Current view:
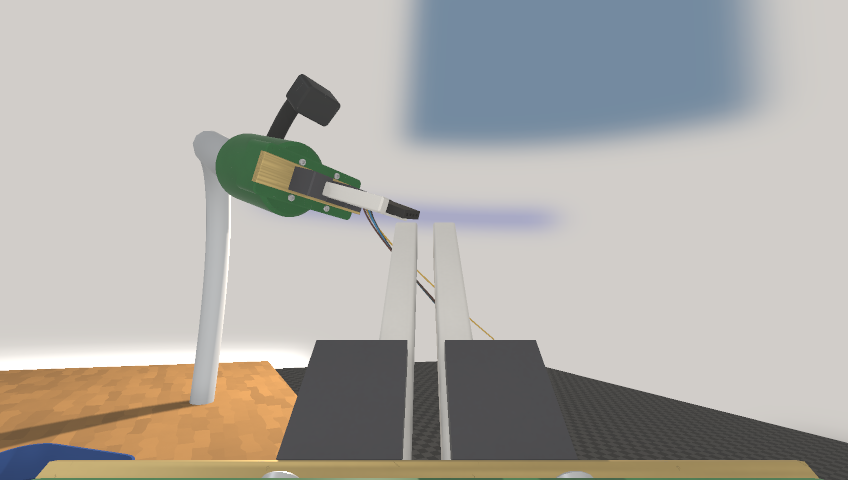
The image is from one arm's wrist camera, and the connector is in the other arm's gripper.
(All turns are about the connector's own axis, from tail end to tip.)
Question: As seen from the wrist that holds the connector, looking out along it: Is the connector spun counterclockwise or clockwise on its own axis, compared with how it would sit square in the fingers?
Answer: Clockwise
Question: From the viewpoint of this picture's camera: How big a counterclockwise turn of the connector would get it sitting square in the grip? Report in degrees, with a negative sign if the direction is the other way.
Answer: -10
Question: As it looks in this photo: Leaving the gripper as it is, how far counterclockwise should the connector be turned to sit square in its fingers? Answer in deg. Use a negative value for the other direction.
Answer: -10
